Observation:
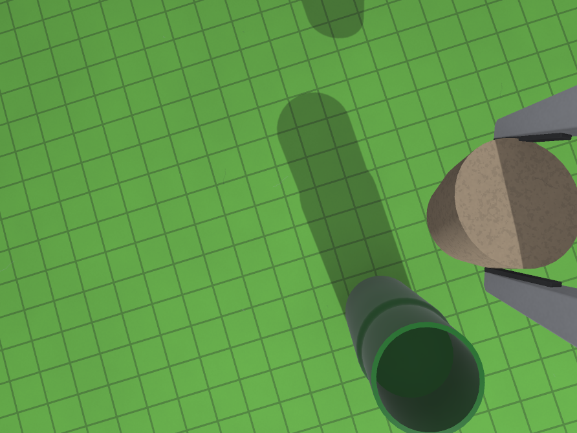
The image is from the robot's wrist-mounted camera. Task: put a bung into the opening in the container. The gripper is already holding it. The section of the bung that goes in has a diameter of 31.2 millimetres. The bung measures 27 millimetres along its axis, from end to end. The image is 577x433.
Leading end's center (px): (467, 219)
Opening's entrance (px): (427, 379)
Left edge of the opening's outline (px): (376, 378)
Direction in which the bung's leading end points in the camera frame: [-0.11, 0.23, 0.97]
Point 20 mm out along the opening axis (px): (445, 405)
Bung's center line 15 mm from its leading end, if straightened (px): (485, 219)
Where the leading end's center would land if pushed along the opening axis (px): (462, 219)
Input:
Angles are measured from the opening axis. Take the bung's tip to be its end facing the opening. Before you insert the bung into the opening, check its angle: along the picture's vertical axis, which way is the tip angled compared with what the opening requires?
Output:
Down
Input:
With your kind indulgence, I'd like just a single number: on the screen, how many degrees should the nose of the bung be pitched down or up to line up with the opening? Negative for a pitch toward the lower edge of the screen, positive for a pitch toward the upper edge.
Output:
+9°
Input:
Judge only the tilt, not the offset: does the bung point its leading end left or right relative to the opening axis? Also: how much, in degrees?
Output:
8 degrees left
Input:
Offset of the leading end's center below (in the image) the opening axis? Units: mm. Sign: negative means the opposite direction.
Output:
-49.1
